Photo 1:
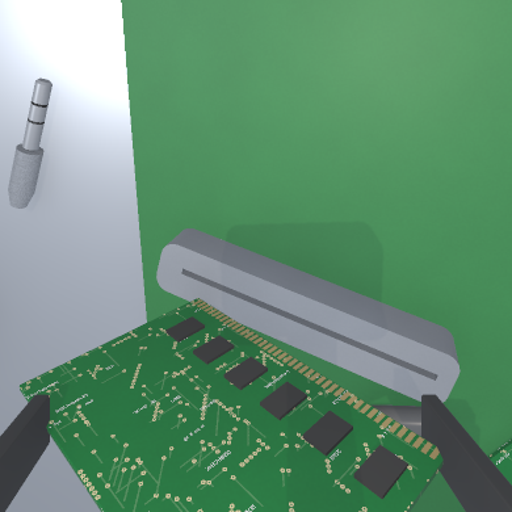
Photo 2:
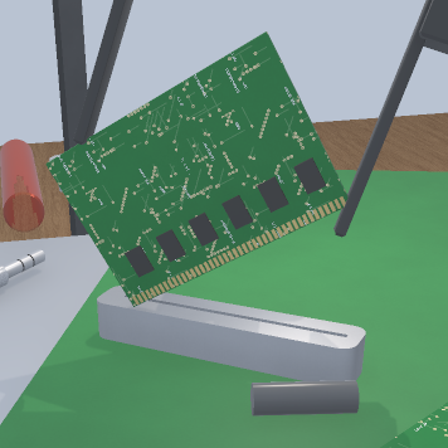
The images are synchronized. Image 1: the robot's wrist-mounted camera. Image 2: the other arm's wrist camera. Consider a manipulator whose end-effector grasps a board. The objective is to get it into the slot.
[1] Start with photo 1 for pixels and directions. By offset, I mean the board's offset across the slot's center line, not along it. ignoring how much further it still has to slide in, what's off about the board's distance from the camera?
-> it's too close

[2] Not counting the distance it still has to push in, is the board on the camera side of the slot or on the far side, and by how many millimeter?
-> On the camera side, 1.7 mm.

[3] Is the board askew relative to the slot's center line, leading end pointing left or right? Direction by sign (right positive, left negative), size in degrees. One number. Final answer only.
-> 27.9

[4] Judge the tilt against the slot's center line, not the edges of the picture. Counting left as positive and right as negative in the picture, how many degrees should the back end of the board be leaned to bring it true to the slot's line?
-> -27.9°

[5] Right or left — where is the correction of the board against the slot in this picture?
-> Left

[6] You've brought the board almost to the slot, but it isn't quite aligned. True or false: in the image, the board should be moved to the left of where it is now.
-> True

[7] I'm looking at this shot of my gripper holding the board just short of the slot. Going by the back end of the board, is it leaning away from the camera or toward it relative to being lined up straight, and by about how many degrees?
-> Away from the camera, 8.5°

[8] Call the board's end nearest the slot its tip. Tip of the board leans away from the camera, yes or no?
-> No

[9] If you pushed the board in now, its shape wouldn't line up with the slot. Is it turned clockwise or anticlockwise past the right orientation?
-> It's turned anticlockwise past it.

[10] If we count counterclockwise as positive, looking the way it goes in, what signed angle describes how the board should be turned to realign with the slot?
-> -14.9°
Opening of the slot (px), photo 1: [301, 321]
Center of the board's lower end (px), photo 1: [294, 359]
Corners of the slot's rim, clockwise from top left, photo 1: [186, 270], [433, 373], [430, 378], [185, 275]
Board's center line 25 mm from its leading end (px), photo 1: [232, 404]
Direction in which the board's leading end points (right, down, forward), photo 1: [0.73, -0.18, 0.66]
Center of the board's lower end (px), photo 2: [235, 258]
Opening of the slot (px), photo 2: [229, 314]
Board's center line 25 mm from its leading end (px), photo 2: [202, 199]
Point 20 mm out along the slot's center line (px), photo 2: [230, 264]
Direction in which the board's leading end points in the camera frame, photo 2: [0.51, 0.79, 0.33]
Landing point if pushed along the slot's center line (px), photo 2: [234, 313]
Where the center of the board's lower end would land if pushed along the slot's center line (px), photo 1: [306, 318]

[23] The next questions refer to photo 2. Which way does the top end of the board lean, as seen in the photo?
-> Left

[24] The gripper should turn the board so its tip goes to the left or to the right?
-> So the tip goes to the left.
